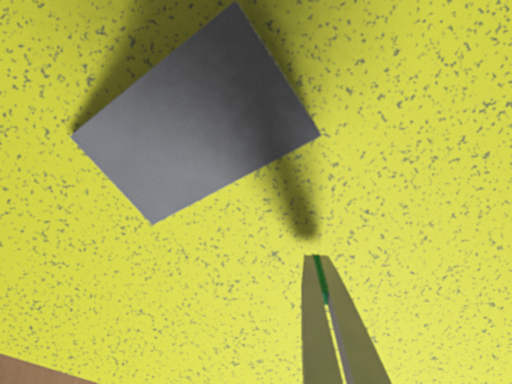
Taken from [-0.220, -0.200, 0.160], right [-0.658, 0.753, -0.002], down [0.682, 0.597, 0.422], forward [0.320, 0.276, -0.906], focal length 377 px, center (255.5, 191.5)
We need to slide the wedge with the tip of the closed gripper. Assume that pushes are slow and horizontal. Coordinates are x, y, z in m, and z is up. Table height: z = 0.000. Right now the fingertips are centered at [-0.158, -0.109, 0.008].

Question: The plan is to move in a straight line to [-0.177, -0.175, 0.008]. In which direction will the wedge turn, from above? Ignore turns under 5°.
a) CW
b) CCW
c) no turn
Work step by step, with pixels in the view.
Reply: The push goes from [315, 259] to [235, 144].
In the view, it goes mostly up.
The center of mass is at [210, 115].
The push's line passes through the center of mass.
Pushing up, through the center of mass, slides it with almost no turn.
Answer: c

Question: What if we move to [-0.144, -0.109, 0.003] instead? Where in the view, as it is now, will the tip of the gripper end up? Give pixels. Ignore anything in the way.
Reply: [294, 270]

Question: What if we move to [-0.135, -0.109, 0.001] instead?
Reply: [282, 278]
